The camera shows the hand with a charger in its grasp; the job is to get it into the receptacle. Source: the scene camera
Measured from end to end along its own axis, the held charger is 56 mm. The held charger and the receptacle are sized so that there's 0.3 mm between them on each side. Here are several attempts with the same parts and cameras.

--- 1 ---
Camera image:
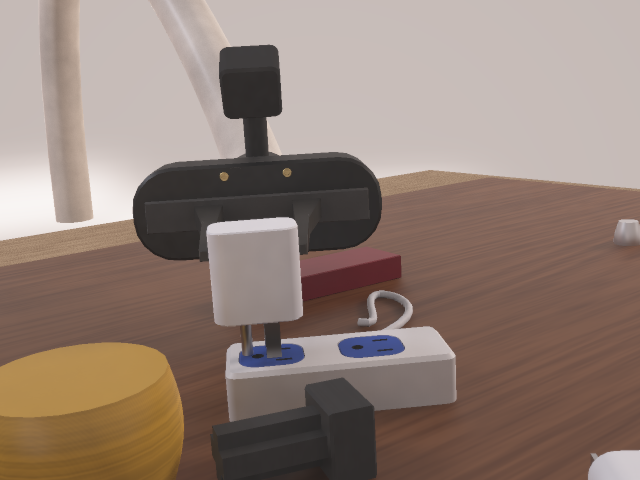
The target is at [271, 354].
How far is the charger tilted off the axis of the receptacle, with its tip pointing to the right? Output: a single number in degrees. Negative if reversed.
0.0
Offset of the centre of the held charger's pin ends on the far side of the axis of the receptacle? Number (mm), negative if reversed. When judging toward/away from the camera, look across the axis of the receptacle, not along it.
-1
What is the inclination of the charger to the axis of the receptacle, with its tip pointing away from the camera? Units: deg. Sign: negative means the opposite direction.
0.0
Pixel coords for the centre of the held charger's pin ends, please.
[261, 353]
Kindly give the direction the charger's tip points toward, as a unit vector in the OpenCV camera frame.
[0.06, 0.98, 0.21]

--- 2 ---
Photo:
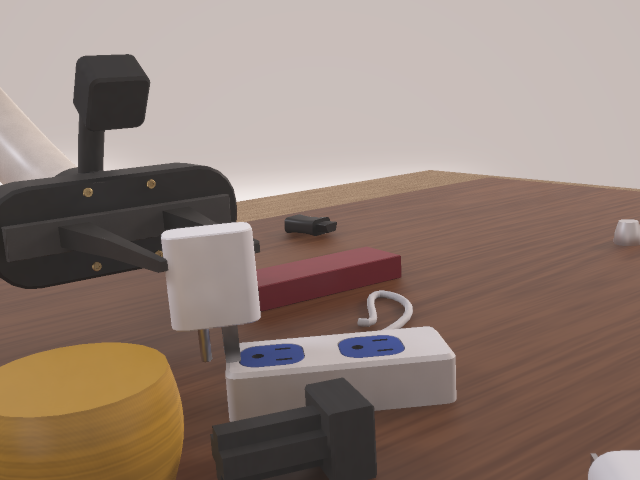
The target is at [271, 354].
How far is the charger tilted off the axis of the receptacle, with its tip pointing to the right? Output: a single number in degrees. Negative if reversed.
1.2
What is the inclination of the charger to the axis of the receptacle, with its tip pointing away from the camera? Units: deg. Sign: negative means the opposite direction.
-2.3
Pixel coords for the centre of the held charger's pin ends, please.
[220, 358]
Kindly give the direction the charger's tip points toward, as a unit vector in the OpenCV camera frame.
[0.08, 0.98, 0.18]

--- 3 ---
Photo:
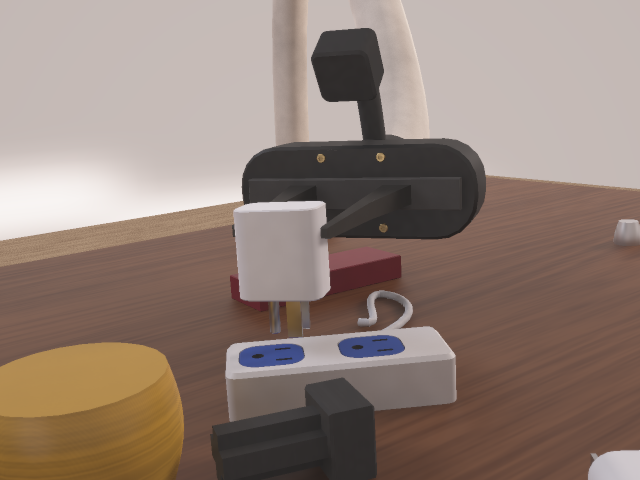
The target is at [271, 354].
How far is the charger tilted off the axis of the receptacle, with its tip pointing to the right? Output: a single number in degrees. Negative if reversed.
-0.1
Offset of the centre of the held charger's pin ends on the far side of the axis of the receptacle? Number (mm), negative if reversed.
7
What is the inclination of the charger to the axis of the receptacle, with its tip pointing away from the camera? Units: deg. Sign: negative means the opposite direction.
-2.1
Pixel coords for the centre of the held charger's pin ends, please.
[288, 332]
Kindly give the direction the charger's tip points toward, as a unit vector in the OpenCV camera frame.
[0.06, 0.98, 0.18]

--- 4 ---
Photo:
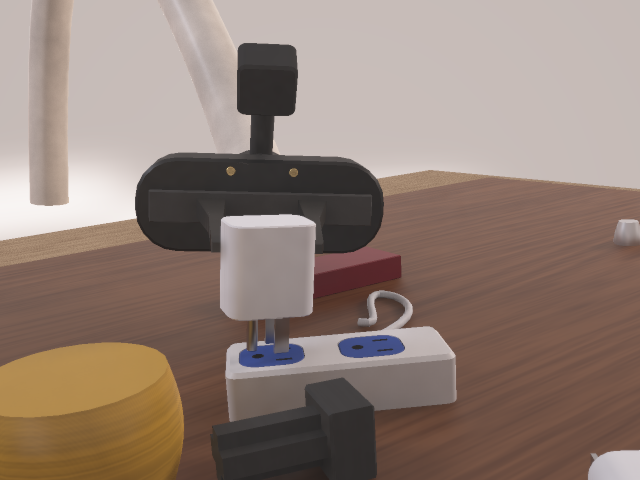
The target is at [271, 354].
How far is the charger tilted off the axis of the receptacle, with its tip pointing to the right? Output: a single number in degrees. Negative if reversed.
-5.5
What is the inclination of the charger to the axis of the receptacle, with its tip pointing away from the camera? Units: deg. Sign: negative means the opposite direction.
-0.1
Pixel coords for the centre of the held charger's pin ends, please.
[265, 349]
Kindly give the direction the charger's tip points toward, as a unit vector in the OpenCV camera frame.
[-0.04, 0.98, 0.20]
